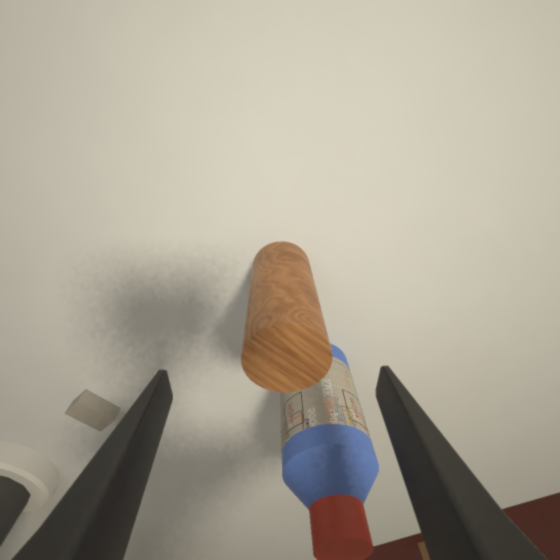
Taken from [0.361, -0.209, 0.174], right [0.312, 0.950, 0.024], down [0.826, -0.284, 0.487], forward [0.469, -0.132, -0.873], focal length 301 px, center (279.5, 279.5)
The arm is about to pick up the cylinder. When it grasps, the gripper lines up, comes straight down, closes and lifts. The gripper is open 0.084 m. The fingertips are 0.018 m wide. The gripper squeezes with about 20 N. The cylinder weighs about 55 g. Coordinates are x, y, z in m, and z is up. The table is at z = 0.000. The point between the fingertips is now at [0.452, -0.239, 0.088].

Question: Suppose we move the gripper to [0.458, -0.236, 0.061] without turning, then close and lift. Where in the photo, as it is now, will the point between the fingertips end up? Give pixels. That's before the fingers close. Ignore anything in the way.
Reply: [282, 345]

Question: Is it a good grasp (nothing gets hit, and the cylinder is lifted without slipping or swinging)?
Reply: Yes.
